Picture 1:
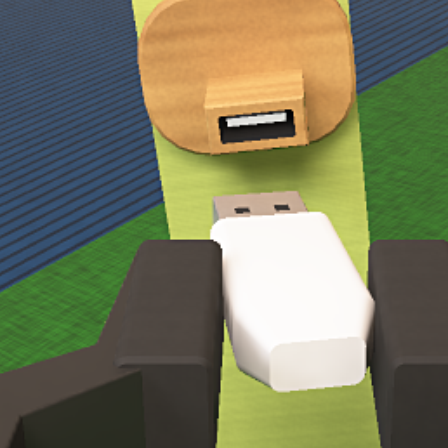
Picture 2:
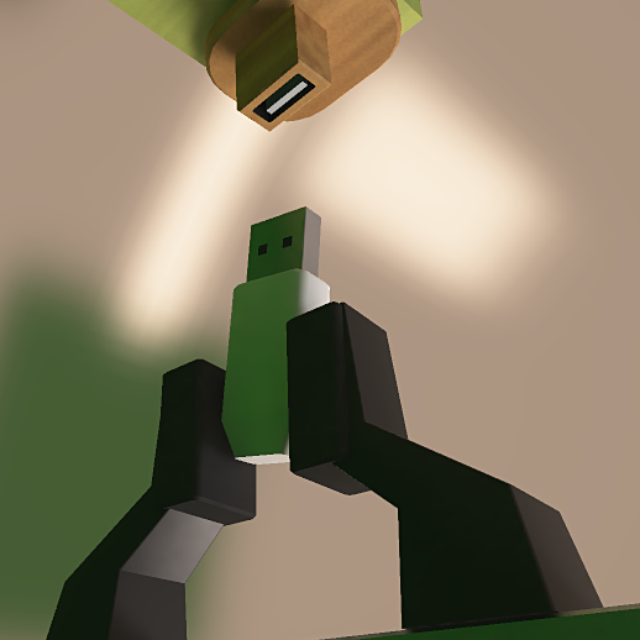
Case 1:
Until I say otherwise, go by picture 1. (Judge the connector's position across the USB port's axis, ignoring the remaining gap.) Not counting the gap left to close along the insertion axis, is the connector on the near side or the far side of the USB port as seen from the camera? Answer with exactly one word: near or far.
far

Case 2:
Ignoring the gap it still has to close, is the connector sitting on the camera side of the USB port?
No

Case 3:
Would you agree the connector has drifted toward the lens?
No

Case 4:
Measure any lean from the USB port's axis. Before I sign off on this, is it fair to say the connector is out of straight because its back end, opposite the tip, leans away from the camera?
No

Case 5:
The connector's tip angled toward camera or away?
away

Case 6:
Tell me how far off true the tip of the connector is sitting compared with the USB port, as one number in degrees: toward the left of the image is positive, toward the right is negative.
10°

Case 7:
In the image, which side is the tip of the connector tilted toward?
Left

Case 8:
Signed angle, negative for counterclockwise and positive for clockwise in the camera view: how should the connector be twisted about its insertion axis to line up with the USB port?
-6°
